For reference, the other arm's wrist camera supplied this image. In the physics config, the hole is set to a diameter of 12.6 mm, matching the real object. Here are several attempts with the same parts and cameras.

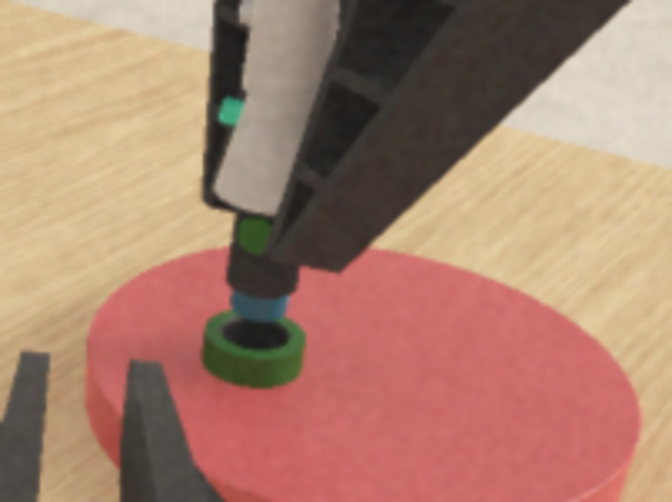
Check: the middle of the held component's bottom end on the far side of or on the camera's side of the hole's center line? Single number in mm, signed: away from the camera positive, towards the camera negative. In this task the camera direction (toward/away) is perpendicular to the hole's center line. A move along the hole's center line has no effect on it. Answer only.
0.0

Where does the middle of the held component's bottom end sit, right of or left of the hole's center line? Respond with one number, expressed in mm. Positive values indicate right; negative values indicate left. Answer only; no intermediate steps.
0.0
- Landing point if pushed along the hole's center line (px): (255,332)
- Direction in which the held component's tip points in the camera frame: [-0.03, 0.87, 0.49]

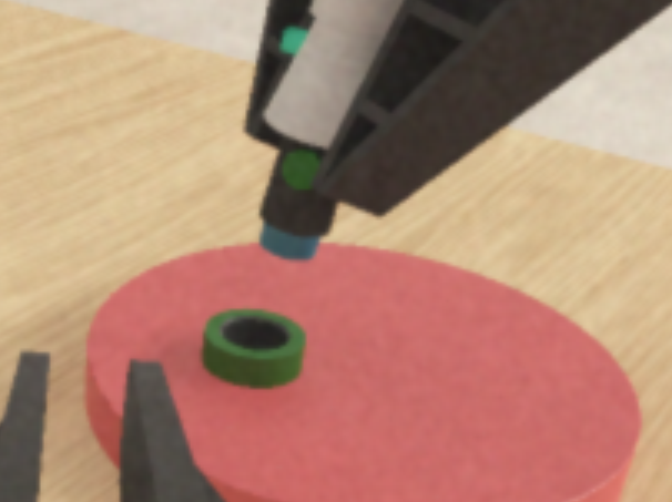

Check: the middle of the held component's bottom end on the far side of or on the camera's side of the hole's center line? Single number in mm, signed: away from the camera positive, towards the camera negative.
3.0

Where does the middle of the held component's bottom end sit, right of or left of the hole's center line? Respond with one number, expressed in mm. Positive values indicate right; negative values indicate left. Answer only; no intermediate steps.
3.8
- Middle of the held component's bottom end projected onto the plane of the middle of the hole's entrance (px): (275,327)
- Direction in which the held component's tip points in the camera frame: [-0.17, 0.86, 0.49]

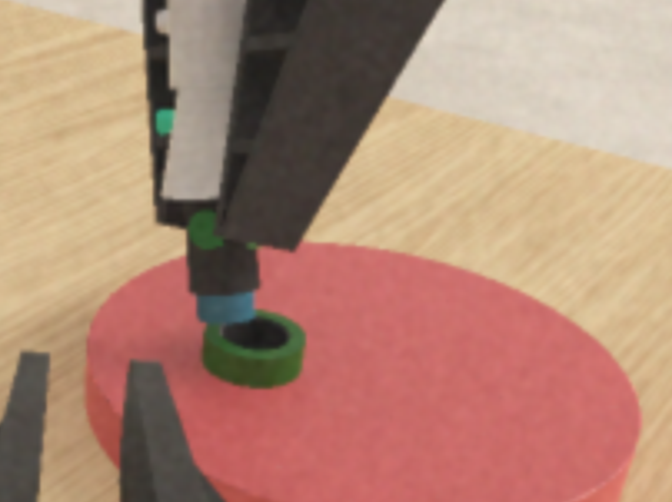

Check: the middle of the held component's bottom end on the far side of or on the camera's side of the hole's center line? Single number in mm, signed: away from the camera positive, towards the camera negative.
-3.2

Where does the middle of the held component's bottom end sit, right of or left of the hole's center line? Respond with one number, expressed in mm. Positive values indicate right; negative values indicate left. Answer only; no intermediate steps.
-5.8
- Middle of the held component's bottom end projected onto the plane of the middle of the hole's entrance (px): (223,337)
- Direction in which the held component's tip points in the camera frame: [0.09, 0.97, 0.21]

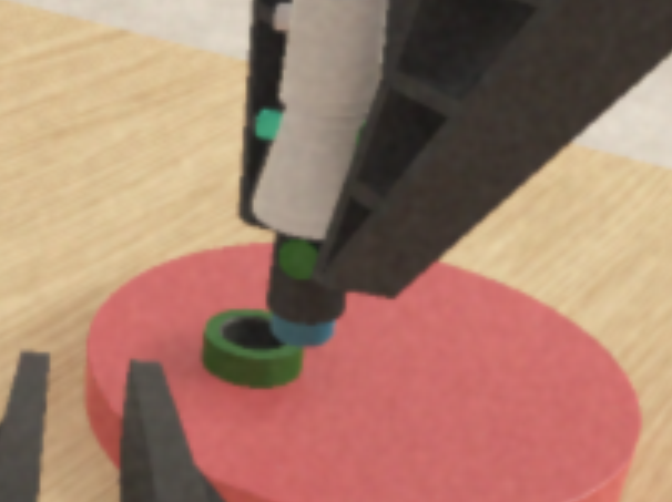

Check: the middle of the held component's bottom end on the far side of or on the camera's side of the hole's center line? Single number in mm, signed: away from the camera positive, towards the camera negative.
-16.0

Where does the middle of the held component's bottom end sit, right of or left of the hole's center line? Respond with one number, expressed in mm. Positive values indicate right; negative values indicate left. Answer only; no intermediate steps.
8.5
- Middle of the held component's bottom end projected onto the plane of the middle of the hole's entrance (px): (294,381)
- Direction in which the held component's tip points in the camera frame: [0.02, 0.84, 0.54]

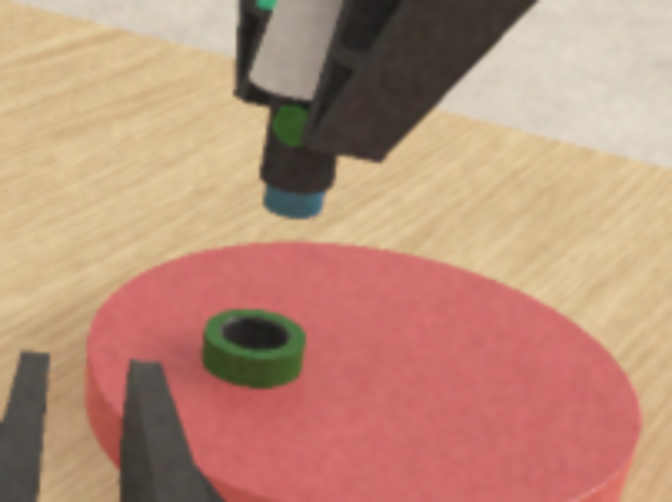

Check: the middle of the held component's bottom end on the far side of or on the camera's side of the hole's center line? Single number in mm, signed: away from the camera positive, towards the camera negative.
2.3

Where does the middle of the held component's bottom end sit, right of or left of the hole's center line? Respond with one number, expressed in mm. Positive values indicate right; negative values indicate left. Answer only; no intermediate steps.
3.9
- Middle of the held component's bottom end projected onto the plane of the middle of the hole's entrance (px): (275,329)
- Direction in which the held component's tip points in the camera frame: [-0.03, 0.87, 0.50]

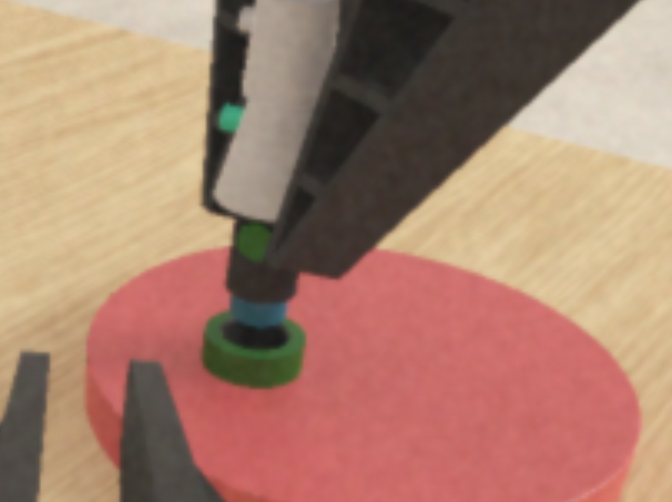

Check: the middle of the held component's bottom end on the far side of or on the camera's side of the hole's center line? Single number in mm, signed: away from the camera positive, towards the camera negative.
0.6
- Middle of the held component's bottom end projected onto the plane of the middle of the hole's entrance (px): (255,331)
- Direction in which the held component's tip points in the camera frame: [-0.03, 0.87, 0.49]
